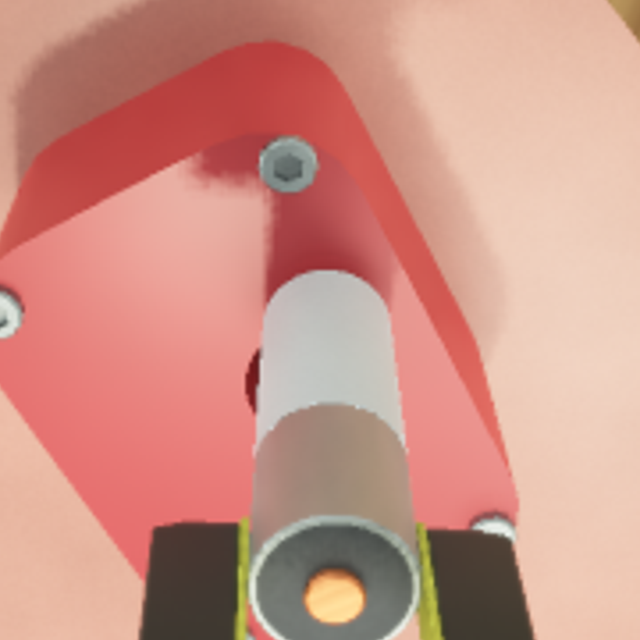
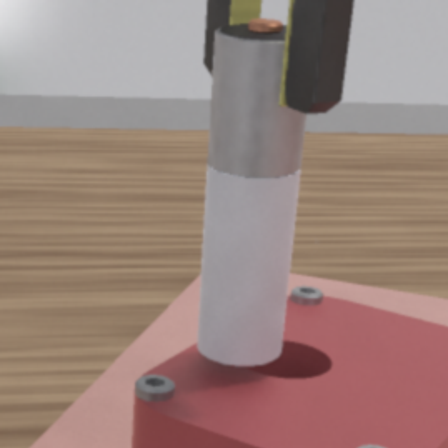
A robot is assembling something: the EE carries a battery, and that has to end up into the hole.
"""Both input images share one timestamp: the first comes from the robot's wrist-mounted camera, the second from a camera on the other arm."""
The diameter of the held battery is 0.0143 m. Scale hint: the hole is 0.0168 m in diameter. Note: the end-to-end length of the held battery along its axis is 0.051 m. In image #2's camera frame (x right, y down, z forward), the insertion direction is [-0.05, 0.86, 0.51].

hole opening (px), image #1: (316, 384)
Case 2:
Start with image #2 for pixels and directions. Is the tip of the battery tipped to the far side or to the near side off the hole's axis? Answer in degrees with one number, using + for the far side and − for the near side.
3
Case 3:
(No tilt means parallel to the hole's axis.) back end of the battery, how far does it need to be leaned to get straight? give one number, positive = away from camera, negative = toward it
+3°
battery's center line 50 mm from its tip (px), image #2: (265, 31)
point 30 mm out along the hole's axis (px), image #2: (306, 185)
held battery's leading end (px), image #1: (326, 327)
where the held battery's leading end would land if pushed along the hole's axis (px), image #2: (237, 364)
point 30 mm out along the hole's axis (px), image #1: (325, 536)
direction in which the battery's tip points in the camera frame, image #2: [-0.03, 0.84, 0.54]
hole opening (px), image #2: (283, 358)
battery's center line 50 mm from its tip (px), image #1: (334, 591)
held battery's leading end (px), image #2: (239, 348)
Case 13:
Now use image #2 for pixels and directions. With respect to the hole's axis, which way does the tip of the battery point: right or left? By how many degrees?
right, 1 deg
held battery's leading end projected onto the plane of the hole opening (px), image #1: (325, 315)
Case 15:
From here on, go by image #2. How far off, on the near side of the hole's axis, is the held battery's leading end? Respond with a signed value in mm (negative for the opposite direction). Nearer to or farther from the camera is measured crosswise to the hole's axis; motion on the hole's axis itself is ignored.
5
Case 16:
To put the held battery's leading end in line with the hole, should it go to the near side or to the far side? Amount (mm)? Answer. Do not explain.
far side, 5 mm
